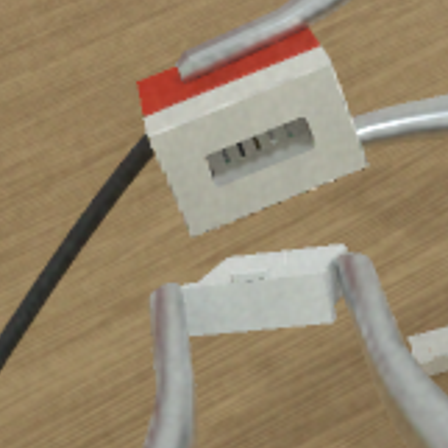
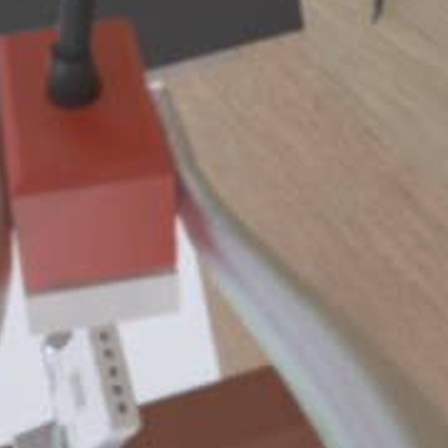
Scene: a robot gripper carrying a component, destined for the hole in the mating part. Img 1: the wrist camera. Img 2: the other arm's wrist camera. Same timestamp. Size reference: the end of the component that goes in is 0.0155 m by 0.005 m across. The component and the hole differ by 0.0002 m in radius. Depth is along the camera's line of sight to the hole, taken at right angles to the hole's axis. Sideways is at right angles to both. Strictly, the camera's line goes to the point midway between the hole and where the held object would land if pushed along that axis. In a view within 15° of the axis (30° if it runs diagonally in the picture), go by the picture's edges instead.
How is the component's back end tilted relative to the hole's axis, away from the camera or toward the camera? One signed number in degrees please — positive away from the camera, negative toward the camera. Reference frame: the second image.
18.4
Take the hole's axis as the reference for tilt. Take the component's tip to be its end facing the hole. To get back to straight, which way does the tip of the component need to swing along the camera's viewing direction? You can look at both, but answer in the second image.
Away from the camera
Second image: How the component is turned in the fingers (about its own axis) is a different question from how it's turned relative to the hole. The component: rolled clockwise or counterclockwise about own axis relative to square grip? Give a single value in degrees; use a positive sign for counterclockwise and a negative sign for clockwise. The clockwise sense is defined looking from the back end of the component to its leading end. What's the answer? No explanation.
1.4
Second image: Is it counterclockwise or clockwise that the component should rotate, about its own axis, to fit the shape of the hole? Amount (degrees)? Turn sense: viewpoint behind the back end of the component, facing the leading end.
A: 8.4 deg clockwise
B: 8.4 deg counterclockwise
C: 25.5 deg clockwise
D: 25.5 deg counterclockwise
B
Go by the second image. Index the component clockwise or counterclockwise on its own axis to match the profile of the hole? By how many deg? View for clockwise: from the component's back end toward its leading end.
8.4 deg counterclockwise
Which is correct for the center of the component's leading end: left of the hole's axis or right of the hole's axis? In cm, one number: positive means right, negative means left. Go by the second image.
0.16
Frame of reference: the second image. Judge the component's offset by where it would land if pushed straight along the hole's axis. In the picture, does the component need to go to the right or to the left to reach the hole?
It needs to go to the left.
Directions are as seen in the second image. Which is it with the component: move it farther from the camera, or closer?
Move it closer to the camera, 2.4 mm.
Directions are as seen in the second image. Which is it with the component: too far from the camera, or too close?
Too far from the camera, 2.4 mm.
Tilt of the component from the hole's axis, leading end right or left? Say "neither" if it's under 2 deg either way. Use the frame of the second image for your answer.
right
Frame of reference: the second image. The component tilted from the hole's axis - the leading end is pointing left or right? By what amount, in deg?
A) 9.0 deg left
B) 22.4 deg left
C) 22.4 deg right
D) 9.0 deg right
C
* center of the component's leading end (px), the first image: [288, 270]
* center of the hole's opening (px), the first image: [260, 152]
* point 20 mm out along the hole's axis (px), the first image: [285, 213]
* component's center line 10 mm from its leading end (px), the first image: [266, 292]
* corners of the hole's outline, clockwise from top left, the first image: [203, 156], [305, 115], [317, 147], [216, 188]
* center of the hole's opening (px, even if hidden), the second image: [88, 235]
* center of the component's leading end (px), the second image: [113, 372]
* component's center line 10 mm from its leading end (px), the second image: [90, 395]
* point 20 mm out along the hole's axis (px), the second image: [98, 338]
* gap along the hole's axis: 3.04 cm
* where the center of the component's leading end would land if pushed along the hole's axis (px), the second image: [99, 220]
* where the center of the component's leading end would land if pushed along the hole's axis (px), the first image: [250, 168]
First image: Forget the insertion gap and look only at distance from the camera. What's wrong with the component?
Too far from the camera.
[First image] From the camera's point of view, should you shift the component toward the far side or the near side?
The near side
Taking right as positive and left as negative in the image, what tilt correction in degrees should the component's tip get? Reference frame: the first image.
-18.8°
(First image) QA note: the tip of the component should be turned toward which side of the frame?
Left
